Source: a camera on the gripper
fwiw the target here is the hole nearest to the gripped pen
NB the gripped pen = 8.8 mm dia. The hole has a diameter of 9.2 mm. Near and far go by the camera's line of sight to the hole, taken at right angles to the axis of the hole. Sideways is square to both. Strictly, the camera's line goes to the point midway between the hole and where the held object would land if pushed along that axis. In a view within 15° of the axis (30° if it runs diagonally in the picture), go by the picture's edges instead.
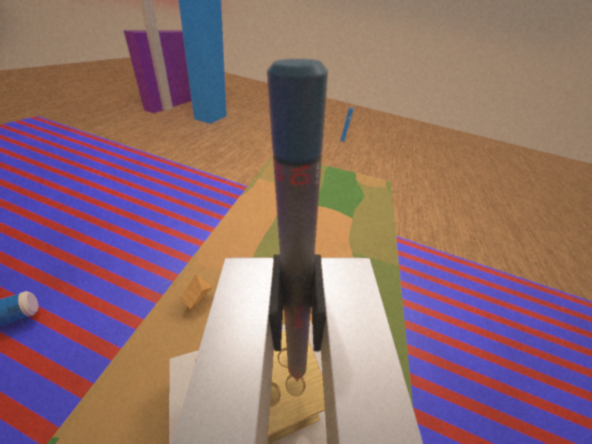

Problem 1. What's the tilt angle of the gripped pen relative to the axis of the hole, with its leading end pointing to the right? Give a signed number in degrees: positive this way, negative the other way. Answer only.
7
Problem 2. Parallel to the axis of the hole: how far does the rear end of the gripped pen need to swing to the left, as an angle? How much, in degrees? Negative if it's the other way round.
-7
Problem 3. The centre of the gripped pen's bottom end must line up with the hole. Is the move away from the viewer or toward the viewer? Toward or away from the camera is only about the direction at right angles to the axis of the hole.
away
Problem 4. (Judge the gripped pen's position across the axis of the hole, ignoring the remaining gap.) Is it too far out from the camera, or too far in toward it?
Too far in toward the camera, 1.0 mm.
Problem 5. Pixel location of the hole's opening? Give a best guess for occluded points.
(295,384)
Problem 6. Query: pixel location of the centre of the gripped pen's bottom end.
(297,380)
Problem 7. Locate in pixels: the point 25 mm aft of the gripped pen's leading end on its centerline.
(297,362)
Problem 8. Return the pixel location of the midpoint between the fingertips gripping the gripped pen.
(297,276)
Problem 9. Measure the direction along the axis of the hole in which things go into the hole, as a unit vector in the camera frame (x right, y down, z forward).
[-0.14, 0.74, 0.66]
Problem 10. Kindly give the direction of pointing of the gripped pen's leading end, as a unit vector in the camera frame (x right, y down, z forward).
[0.00, 0.75, 0.66]
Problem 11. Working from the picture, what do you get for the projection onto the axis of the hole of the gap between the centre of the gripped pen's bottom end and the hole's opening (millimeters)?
9.7
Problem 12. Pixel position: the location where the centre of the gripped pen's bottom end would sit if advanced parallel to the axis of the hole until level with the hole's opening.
(294,386)
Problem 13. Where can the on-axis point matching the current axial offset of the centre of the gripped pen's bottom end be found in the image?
(298,378)
